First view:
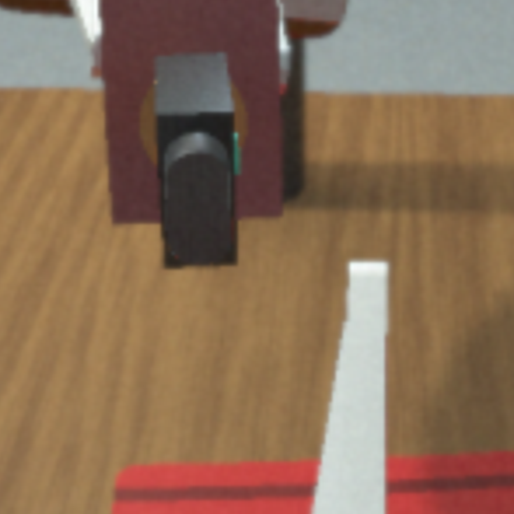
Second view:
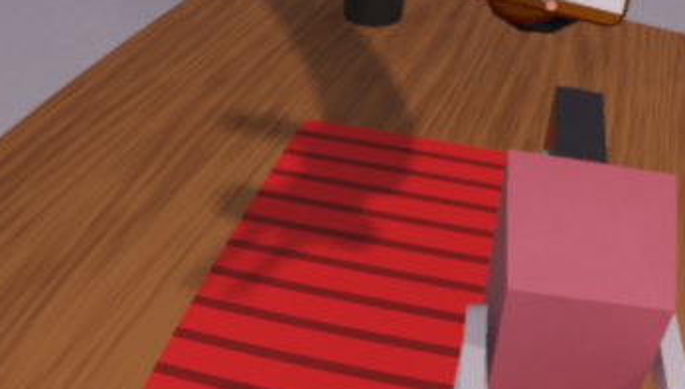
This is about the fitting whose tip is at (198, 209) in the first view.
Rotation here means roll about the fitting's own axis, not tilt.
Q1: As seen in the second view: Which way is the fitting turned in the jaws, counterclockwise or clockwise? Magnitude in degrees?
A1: clockwise, 8°
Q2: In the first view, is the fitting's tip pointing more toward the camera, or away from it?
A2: toward
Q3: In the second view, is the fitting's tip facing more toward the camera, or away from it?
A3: away
